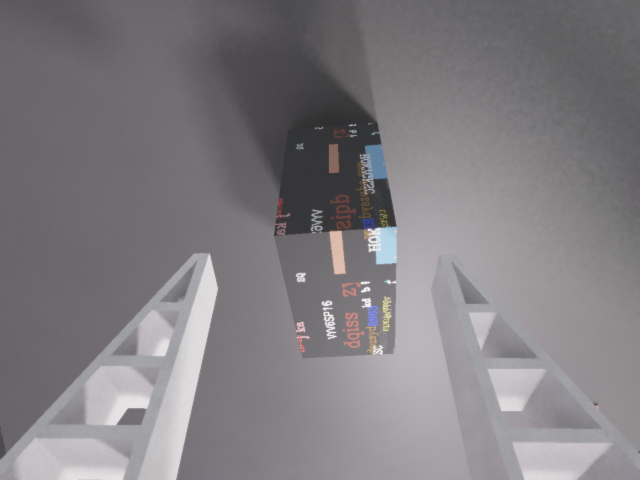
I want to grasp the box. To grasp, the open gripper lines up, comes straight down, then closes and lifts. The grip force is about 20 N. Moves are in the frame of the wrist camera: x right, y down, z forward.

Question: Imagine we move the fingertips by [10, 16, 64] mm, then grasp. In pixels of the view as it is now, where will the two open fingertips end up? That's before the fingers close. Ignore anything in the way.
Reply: [272, 297] and [419, 298]

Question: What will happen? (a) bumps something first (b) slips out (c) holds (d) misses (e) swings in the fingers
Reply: c

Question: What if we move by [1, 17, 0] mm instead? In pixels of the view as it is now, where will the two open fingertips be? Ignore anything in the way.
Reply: [215, 331] and [436, 333]

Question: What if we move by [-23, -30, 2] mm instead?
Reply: [136, 169] and [354, 169]

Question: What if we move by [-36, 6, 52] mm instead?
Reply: [156, 276] and [312, 277]

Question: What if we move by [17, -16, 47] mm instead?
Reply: [286, 222] and [447, 223]

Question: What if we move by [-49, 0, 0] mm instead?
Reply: [44, 271] and [264, 272]

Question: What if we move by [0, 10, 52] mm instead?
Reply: [244, 286] and [401, 286]

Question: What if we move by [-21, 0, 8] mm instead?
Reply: [152, 269] and [359, 270]

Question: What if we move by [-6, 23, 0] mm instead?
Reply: [193, 351] and [414, 353]
